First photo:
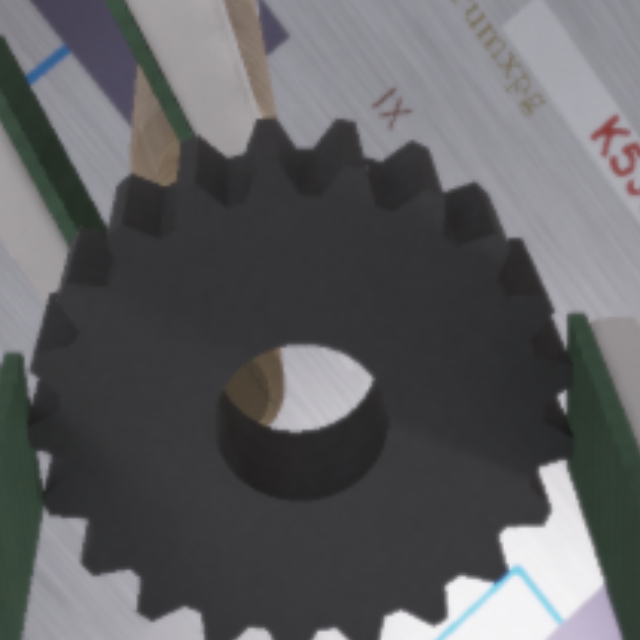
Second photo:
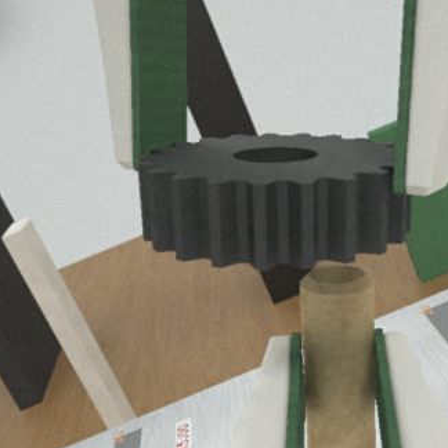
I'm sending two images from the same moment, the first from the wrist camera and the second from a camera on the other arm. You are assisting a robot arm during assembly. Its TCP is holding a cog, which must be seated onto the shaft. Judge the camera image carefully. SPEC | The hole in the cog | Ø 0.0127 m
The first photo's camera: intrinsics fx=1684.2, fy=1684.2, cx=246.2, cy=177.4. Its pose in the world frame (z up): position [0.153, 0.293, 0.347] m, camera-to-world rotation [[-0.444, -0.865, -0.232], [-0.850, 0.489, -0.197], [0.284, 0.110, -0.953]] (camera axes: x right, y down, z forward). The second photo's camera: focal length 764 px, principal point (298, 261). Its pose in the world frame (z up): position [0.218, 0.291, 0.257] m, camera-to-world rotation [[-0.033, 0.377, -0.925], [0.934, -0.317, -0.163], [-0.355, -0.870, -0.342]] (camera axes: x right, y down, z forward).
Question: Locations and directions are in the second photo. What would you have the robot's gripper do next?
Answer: Shift the cog 0.0090 m right and 0.0038 m farther from the camera. Then push it straight on.
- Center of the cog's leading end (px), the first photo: (296, 359)
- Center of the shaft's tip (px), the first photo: (217, 395)
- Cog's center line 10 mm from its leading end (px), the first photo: (300, 416)
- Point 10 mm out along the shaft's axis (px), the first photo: (219, 450)
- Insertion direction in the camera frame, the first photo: [-0.04, -0.32, 0.95]
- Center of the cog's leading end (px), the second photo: (277, 227)
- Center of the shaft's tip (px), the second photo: (336, 273)
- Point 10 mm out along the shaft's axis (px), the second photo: (334, 213)
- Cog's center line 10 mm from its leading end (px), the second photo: (275, 162)
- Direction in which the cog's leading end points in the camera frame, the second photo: [0.01, 0.95, 0.32]
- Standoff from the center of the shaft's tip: 0.0092 m
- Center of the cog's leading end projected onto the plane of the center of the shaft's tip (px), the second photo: (280, 284)
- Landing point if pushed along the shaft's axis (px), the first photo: (289, 312)
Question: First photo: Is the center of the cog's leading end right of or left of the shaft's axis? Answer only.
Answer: Right
